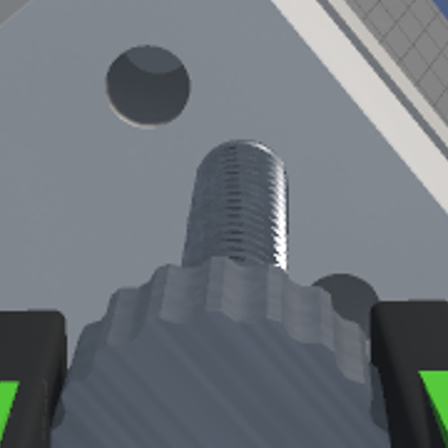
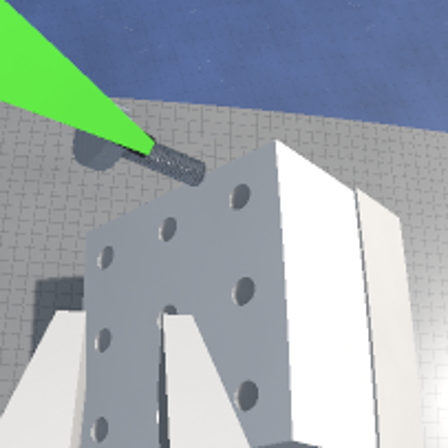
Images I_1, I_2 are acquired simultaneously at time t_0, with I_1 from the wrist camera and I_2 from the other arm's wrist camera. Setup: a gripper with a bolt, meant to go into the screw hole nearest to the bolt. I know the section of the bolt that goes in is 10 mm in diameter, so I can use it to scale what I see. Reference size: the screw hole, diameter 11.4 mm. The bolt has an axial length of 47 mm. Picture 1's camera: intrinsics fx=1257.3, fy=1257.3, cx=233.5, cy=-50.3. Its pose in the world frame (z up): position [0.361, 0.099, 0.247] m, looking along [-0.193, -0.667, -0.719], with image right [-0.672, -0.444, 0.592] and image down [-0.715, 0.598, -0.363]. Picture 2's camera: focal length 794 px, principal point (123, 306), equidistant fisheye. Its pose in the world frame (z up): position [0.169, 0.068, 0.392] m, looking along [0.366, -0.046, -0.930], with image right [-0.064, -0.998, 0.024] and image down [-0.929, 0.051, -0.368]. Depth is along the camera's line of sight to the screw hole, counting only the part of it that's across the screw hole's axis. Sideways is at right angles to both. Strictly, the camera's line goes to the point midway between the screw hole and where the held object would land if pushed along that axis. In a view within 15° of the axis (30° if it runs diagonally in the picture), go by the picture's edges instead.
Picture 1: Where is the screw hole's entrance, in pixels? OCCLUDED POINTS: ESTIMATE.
(147, 86)
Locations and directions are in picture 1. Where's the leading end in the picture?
(242, 180)
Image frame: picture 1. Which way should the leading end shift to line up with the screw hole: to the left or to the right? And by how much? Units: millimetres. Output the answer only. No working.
Left, 12.1 mm
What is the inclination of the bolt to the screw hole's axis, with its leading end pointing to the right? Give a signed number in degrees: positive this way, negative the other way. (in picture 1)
2
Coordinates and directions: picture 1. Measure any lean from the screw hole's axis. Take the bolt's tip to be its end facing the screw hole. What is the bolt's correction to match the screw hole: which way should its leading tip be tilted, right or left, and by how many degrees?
Left, 2 degrees
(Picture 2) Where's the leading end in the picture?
(198, 174)
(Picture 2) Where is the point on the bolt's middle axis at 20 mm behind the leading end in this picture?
(156, 156)
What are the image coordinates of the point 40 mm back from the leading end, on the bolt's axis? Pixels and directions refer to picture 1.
(223, 403)
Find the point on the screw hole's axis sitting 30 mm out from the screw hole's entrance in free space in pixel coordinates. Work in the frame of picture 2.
(188, 169)
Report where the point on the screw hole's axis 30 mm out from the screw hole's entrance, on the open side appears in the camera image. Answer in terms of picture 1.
(131, 161)
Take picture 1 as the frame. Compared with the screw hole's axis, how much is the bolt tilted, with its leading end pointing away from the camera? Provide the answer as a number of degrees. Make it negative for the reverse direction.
-5
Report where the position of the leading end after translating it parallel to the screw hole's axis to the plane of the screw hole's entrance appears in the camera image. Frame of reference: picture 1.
(238, 91)
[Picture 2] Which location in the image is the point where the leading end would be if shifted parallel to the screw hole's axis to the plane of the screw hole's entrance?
(257, 207)
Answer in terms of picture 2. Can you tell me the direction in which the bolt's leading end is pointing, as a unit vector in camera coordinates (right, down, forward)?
[0.80, 0.21, 0.57]
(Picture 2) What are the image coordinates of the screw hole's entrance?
(239, 196)
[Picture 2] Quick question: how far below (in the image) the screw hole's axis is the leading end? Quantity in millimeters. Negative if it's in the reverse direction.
0.0
